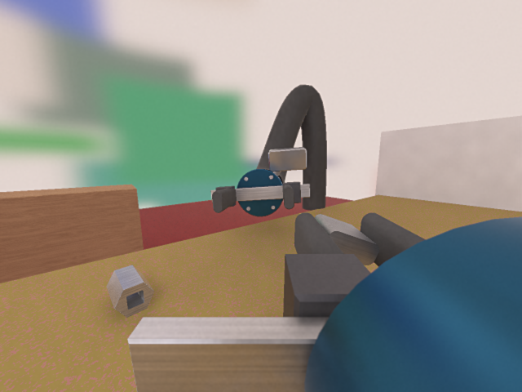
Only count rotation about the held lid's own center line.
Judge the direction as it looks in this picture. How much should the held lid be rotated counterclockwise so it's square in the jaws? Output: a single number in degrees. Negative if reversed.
+19

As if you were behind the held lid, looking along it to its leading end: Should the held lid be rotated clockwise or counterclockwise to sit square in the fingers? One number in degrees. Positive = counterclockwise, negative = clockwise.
+19

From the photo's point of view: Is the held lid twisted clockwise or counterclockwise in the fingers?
clockwise

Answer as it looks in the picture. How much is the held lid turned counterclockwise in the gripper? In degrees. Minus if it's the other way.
-19
